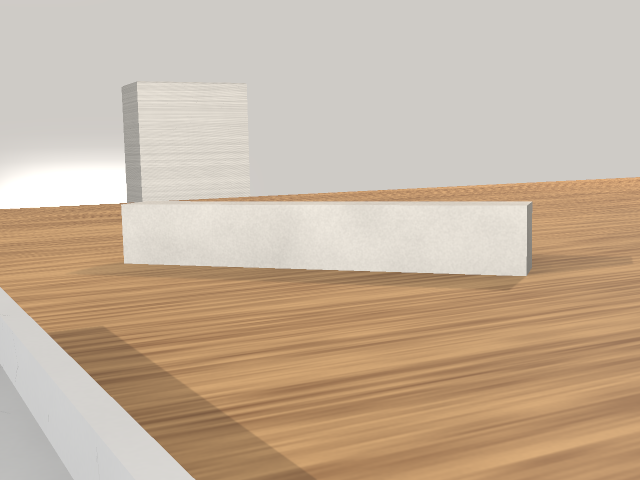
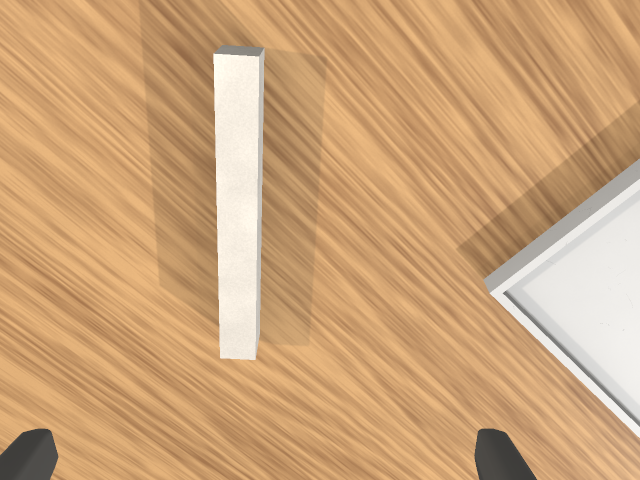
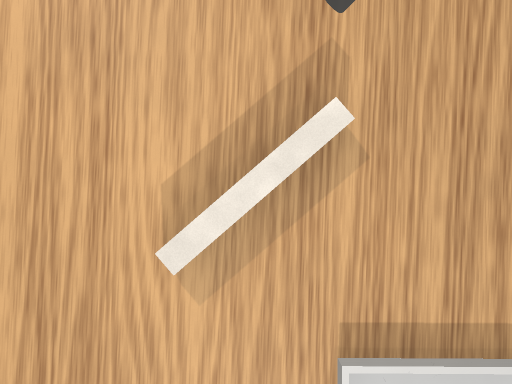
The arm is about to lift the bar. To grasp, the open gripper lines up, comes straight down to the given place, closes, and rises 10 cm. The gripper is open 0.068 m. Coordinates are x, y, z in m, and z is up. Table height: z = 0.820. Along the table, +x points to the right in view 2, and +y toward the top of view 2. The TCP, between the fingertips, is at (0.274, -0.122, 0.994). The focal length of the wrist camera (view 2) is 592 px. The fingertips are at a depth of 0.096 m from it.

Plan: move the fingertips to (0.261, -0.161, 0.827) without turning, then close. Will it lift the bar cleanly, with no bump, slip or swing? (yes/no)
yes

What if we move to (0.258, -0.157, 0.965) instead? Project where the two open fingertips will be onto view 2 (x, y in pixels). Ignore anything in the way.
(64, 461) and (356, 461)
